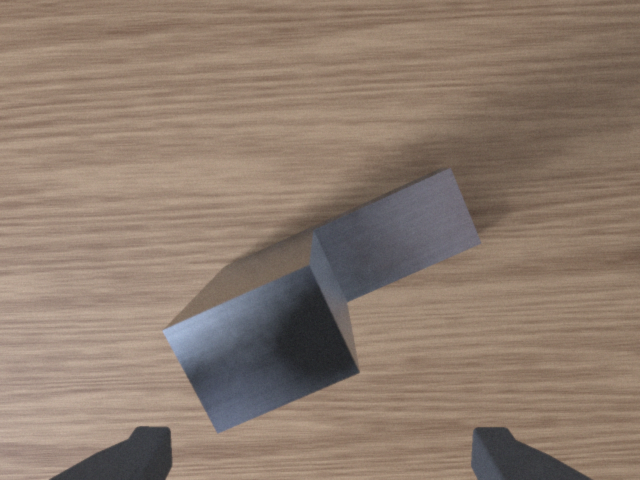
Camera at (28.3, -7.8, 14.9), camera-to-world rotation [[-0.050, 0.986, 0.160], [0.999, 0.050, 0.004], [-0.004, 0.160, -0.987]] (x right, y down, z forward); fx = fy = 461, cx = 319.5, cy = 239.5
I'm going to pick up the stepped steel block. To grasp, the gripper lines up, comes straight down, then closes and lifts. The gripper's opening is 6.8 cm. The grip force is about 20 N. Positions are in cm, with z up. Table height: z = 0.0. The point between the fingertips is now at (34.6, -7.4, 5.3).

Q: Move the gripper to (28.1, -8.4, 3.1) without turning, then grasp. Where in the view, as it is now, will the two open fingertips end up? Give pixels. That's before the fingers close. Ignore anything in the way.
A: (160, 157) and (429, 157)

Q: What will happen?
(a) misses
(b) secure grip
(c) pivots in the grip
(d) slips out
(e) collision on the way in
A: a

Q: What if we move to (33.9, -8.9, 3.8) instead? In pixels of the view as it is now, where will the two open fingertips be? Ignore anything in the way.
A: (136, 380) and (400, 381)

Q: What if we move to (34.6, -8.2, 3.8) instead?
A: (161, 410) and (423, 411)

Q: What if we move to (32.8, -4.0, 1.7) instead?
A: (325, 324) and (553, 325)

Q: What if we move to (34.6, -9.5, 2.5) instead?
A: (131, 384) and (368, 385)
